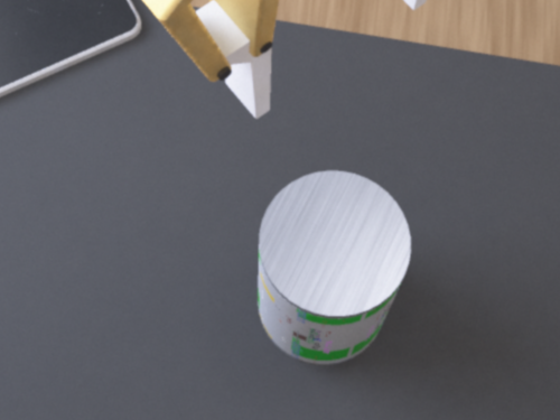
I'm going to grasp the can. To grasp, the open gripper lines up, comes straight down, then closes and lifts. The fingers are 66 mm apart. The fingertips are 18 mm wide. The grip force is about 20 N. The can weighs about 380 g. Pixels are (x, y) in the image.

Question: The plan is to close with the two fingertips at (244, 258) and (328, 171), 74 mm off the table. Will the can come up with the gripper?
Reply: No
